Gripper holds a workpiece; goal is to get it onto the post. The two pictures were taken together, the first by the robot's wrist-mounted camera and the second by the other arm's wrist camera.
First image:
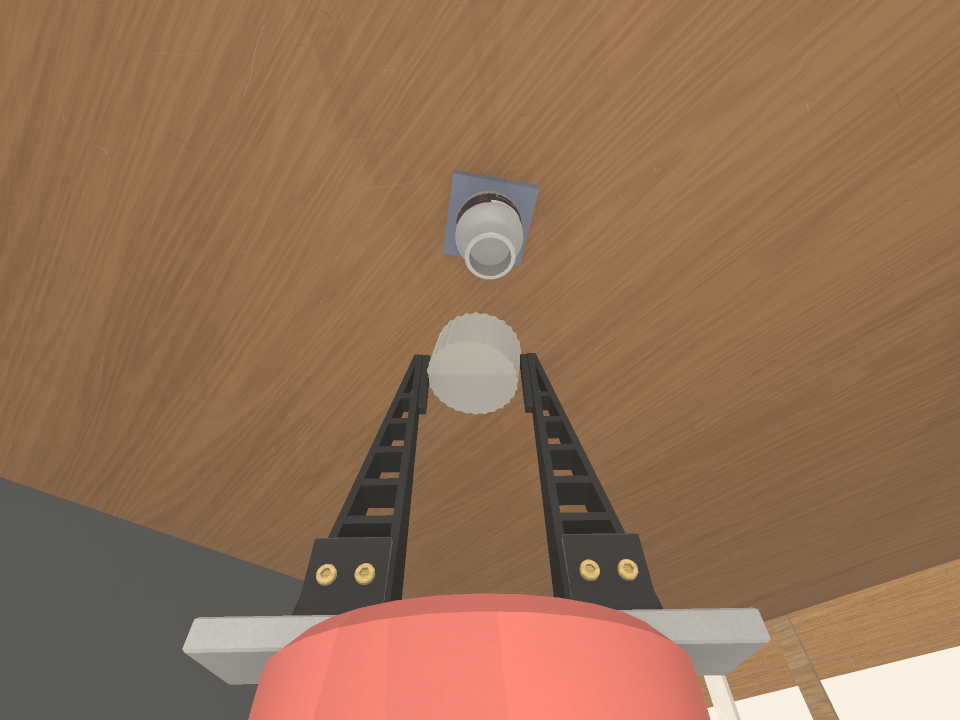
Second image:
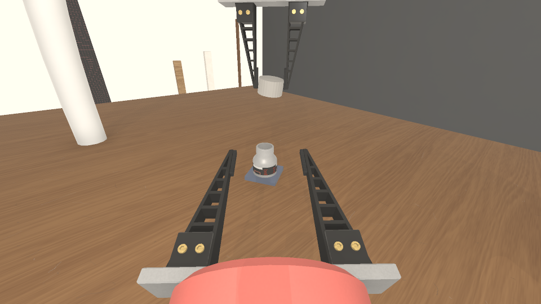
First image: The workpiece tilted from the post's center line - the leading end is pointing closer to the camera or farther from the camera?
farther

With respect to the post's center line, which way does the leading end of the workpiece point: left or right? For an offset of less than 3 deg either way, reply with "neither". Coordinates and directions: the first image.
right

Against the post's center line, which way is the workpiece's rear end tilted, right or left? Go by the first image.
left
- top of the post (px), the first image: (490, 257)
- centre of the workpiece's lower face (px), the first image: (479, 349)
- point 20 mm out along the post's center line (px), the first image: (491, 278)
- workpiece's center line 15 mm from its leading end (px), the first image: (473, 374)
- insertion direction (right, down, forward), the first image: [0.00, -0.63, 0.77]
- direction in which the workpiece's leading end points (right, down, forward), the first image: [0.12, -0.57, 0.81]
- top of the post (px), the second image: (265, 146)
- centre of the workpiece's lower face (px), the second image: (269, 93)
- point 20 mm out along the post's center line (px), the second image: (265, 132)
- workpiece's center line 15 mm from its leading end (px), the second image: (271, 81)
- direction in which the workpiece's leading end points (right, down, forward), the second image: [-0.13, 0.84, 0.53]
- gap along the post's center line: 72 mm
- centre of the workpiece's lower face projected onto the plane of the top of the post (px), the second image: (268, 146)
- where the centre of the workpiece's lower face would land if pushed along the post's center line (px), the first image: (478, 256)
